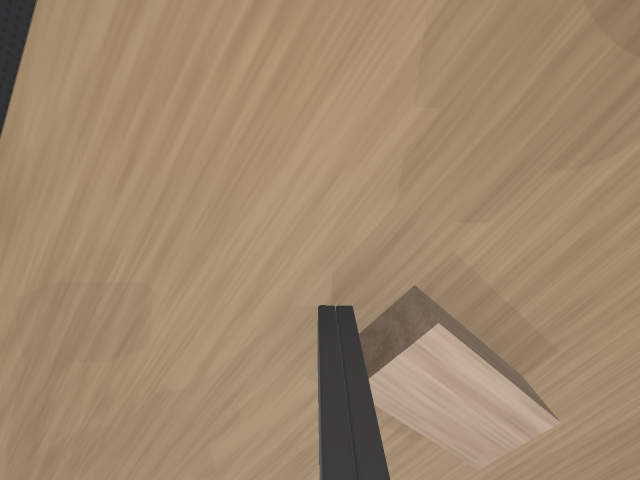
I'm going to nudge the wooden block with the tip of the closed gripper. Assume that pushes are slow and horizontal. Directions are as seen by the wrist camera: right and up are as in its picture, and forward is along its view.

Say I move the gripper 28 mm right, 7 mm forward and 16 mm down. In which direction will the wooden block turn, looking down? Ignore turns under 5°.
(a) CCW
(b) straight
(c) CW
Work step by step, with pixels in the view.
The push goes from (334, 321) to (396, 352).
In the view, it goes mostly right.
The center of mass is at (448, 381). Projected to the push's height, it's at (446, 377).
The push's line passes through the center of mass.
Pushing right, through the center of mass, slides it with almost no turn.
Answer: b
